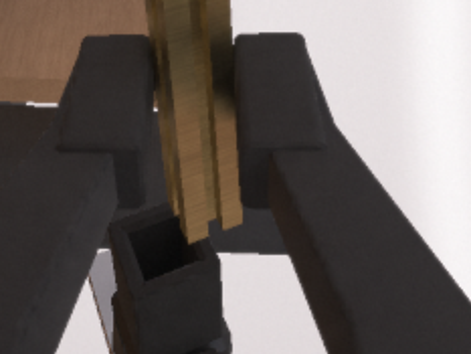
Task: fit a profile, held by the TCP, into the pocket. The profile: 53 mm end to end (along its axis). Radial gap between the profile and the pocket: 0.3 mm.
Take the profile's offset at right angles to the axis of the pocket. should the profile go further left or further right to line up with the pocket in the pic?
further left
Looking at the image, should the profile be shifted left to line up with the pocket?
Yes
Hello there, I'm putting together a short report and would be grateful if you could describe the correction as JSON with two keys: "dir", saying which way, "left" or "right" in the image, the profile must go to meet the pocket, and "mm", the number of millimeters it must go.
{"dir": "left", "mm": 8}
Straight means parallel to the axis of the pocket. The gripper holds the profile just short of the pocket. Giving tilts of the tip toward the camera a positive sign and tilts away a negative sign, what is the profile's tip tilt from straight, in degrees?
+3°
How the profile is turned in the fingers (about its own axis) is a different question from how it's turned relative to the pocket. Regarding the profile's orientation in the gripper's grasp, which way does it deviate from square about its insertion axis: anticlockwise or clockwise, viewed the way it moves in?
Anticlockwise
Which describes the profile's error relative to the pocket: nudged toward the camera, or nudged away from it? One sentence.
It's nudged toward the camera.
